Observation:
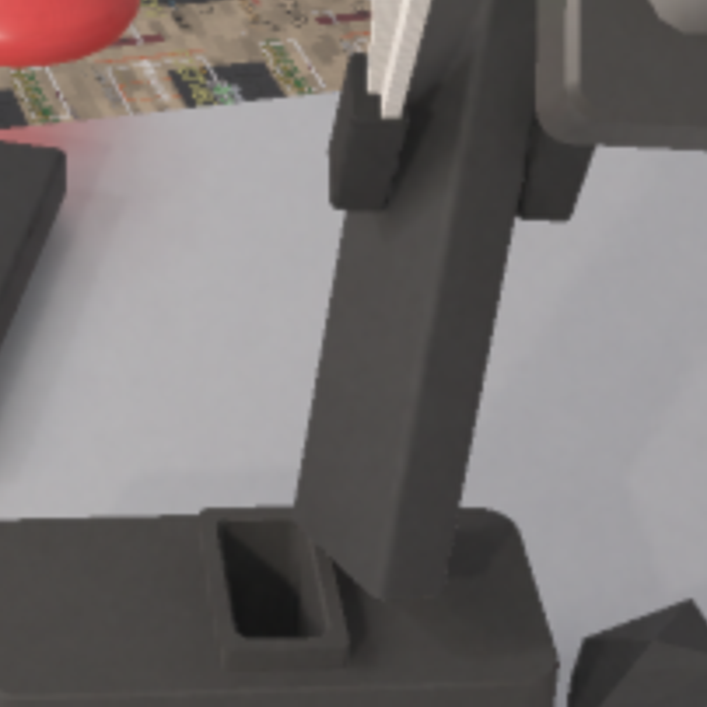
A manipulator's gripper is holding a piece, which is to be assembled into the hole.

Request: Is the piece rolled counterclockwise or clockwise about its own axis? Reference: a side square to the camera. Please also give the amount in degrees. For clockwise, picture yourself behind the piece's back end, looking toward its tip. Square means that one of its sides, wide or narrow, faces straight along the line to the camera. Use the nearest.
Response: 35° counterclockwise
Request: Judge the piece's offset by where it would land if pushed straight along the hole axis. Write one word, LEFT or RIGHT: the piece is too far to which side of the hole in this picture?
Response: RIGHT
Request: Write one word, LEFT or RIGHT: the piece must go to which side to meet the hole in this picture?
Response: LEFT
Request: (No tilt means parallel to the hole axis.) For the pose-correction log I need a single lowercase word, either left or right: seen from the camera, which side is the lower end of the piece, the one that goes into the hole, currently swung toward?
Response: left
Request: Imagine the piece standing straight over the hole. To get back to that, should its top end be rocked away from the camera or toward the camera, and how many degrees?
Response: Toward the camera, 13 degrees.
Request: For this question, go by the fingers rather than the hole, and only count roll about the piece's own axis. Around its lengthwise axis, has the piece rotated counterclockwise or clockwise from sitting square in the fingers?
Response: Counterclockwise
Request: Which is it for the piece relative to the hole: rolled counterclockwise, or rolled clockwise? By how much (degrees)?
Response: 21° counterclockwise
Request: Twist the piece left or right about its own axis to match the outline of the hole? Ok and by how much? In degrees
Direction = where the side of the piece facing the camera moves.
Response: 21° left
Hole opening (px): (272, 575)
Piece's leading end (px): (365, 557)
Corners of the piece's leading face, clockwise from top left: (291, 520), (354, 515), (442, 595), (377, 601)
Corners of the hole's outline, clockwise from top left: (218, 518), (303, 516), (328, 634), (238, 637)
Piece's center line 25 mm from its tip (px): (387, 437)
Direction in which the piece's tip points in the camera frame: [-0.14, 0.95, 0.29]
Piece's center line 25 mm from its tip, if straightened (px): (374, 450)
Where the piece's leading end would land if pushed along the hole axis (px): (363, 580)
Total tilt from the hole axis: 14°
